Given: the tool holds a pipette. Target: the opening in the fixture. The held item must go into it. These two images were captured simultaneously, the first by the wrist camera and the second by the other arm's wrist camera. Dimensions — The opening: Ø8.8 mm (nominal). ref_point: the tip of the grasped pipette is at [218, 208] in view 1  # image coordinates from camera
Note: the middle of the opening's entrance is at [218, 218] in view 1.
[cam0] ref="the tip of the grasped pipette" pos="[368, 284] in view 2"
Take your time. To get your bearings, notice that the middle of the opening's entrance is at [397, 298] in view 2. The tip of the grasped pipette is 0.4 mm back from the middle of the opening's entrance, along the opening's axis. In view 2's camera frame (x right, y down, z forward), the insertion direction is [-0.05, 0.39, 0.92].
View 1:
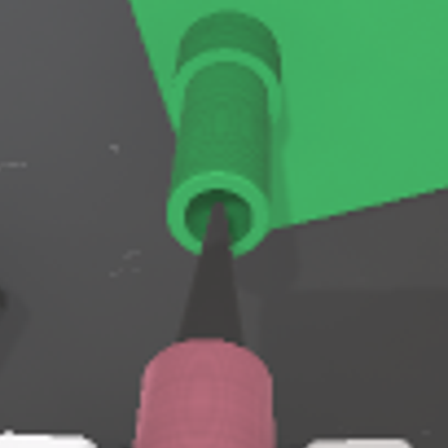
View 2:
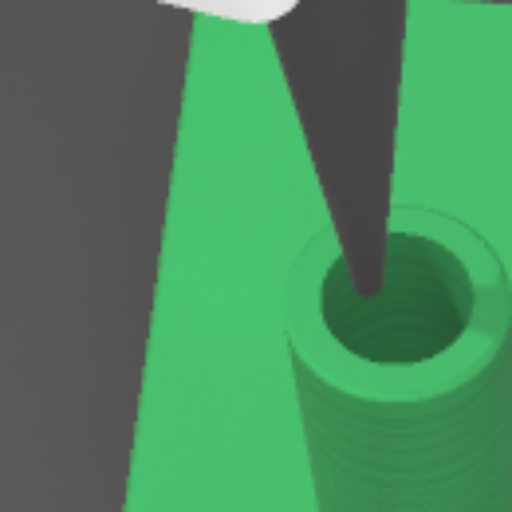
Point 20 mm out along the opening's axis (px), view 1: [212, 317]
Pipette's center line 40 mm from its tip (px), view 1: [204, 436]
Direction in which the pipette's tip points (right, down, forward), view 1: [-0.01, -0.35, 0.94]
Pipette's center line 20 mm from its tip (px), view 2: [343, 67]
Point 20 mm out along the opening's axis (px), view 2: [376, 83]
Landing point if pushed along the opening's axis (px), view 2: [368, 288]
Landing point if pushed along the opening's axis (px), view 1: [218, 206]

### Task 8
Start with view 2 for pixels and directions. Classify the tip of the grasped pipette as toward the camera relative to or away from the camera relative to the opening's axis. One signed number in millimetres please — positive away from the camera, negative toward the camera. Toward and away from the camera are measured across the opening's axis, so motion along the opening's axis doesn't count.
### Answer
+1

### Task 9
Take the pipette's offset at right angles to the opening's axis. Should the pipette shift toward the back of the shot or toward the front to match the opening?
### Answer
Toward the front
